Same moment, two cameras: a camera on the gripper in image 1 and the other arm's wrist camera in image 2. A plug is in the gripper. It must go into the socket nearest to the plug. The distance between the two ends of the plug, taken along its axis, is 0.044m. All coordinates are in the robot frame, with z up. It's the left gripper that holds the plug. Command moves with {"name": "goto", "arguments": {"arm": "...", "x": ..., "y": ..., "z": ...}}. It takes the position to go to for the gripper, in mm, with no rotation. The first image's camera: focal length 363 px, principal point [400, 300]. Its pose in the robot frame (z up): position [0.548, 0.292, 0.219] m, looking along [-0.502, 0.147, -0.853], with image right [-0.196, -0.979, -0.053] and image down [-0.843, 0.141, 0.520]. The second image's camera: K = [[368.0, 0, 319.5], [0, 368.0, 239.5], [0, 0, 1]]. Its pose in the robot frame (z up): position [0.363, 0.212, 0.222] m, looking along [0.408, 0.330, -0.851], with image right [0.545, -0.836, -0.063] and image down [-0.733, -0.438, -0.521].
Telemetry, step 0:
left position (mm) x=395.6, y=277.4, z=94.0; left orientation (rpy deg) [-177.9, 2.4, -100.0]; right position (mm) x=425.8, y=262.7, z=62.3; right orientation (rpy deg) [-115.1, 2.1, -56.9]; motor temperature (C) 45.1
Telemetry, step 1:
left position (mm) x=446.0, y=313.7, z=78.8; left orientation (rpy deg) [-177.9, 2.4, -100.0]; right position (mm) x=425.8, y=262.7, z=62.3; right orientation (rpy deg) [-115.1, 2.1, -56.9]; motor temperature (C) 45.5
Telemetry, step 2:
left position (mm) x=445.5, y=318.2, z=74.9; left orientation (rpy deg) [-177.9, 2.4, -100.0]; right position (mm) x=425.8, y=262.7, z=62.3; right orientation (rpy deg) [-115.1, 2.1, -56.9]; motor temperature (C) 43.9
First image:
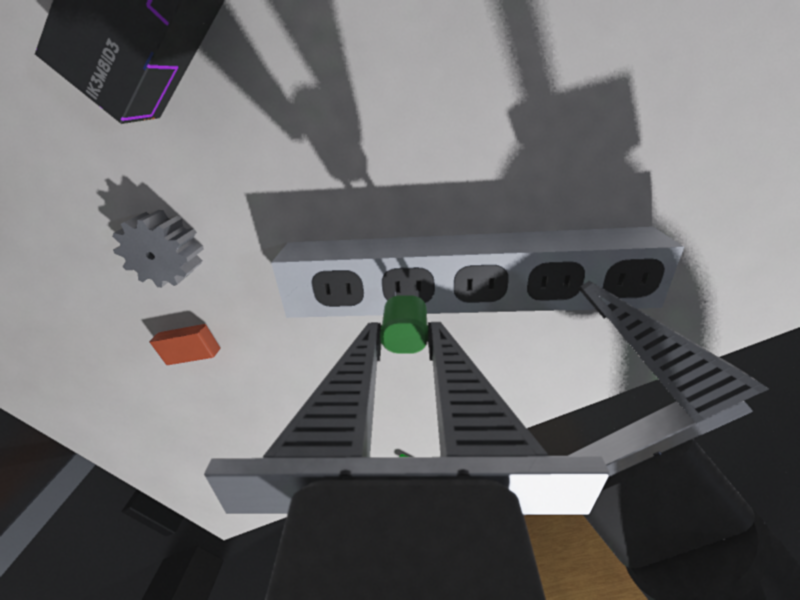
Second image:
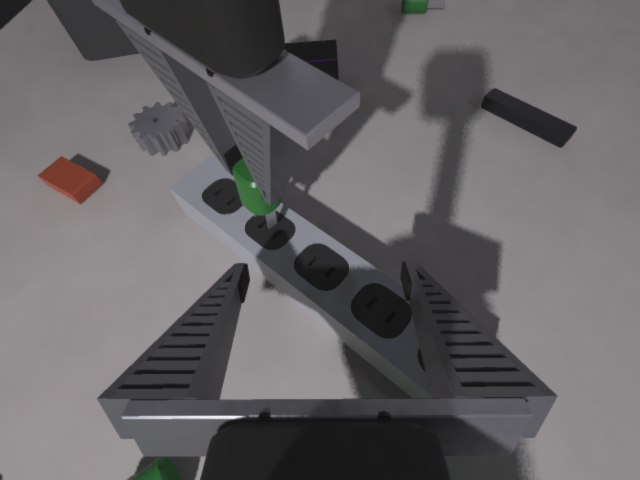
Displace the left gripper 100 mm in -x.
{"name": "goto", "arguments": {"arm": "left", "x": 345.5, "y": 318.2, "z": 74.9}}

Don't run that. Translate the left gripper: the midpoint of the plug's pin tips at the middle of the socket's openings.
{"name": "goto", "arguments": {"arm": "left", "x": 445.8, "y": 317.1, "z": 65.9}}
